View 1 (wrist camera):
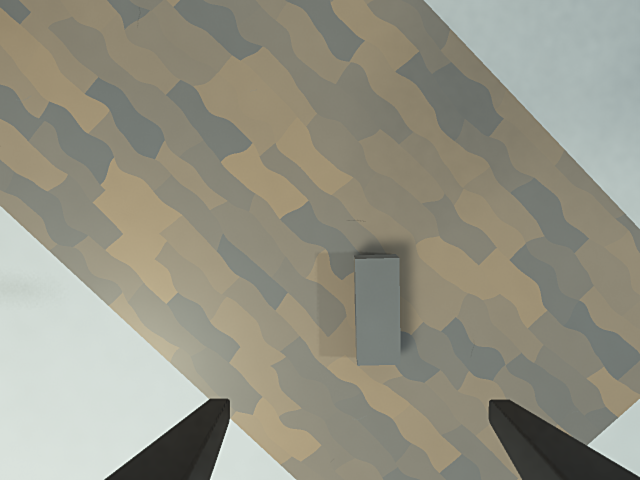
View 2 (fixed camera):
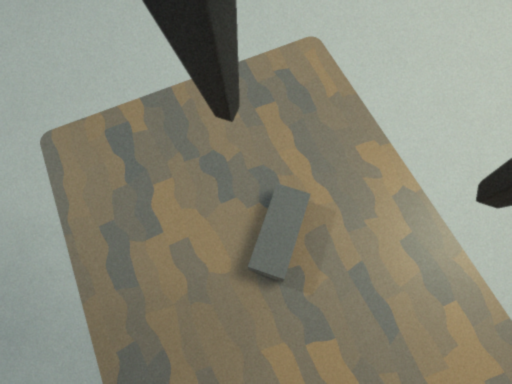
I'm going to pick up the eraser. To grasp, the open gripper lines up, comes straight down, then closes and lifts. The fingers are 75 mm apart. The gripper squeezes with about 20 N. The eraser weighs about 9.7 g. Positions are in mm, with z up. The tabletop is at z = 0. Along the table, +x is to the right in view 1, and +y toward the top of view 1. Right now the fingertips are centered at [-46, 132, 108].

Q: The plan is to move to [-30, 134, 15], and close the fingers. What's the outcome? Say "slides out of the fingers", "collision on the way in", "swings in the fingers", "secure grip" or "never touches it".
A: never touches it

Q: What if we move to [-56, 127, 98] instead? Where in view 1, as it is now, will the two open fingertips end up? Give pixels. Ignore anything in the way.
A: [201, 410] and [443, 411]

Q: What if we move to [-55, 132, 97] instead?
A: [205, 393] and [446, 394]

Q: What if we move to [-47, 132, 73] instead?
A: [244, 365] and [455, 366]
